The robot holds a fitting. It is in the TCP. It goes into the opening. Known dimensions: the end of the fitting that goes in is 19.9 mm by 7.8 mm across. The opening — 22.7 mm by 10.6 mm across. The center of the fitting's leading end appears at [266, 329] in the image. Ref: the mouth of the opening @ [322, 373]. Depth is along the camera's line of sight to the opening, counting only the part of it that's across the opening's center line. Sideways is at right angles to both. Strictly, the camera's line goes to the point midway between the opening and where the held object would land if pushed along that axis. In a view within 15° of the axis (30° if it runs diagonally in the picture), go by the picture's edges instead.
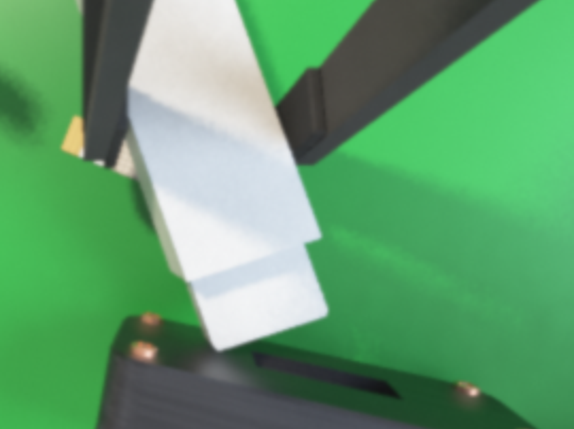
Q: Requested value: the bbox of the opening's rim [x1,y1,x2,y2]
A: [250, 350, 404, 400]
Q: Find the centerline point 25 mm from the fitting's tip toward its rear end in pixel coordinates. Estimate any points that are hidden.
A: [217, 194]
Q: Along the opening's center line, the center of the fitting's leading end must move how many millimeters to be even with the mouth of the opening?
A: 5 mm
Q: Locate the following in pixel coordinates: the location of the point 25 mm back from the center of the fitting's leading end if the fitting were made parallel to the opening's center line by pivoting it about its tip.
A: [293, 188]
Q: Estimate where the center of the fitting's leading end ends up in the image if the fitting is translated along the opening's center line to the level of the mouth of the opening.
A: [260, 357]
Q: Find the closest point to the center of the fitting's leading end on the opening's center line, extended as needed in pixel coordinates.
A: [328, 345]
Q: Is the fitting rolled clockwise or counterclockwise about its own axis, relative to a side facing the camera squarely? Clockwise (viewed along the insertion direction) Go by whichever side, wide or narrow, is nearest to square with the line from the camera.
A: Counterclockwise
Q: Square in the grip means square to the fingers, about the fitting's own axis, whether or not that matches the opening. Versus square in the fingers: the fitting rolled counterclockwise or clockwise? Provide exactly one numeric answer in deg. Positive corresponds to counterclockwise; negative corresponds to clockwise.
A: -3
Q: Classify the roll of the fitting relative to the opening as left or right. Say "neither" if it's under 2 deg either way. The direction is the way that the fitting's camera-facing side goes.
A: Right
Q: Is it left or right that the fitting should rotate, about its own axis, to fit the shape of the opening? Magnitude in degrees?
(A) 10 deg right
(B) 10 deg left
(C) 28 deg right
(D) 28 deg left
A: B
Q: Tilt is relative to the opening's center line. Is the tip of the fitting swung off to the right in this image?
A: Yes.
